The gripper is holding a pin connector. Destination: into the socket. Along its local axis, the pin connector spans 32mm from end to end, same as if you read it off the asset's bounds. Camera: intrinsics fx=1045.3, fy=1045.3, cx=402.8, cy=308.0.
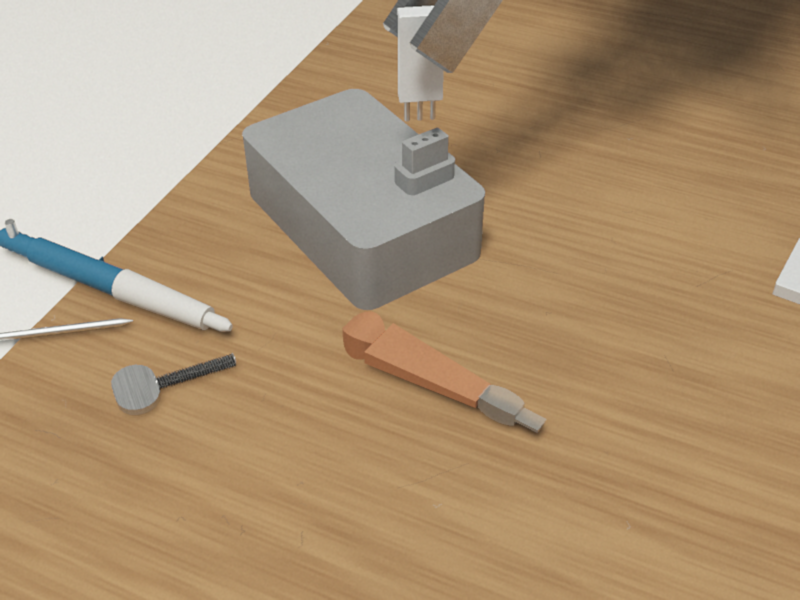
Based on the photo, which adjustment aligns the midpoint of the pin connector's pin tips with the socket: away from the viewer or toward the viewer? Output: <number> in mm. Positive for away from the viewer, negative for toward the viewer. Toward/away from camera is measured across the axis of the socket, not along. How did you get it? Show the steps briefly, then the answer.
Tip at (419, 119), socket at (425, 138)
Gap along the axis ≈ 6.3 mm
Pushed straight in, it lands at (419, 138)
Its miss has a component of 0.5 px away from the viewer
Scale that way ≈ 2.08 px/mm
Offset = 0.5 / 2.08 = 0.2 mm
=> -0.2

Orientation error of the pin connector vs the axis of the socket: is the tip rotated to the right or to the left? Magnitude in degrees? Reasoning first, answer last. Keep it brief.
Tip at (419, 119)
30 mm back along its center line: (421, 18)
If it were straight, that would be at (421, 18)
The difference has a component of 0.0 px to the right
At about 3.96 px/mm, that's 0.0 / 3.96 = 0.0 mm
Its back end leans asin(0.0 / 30) = 0° that way
=> 0°

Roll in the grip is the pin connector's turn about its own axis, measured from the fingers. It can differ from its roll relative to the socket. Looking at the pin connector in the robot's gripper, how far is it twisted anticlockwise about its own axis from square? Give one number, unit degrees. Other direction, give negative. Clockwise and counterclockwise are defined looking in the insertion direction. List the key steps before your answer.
Across its tip, its midline runs from (404, 120) to (434, 118)
Square in the fingers, that would run from (407, 124) to (432, 114)
So it's rolled about 28° clockwise
=> -28

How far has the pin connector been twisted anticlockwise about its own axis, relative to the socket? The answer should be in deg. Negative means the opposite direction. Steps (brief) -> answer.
Across its tip, its midline runs from (404, 120) to (434, 118)
Matched to the socket, that would run from (407, 124) to (432, 114)
So it's rolled about 28° clockwise
=> -28

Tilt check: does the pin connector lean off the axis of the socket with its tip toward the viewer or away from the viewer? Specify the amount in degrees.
0°
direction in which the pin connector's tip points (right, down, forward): [0.00, 0.72, 0.69]
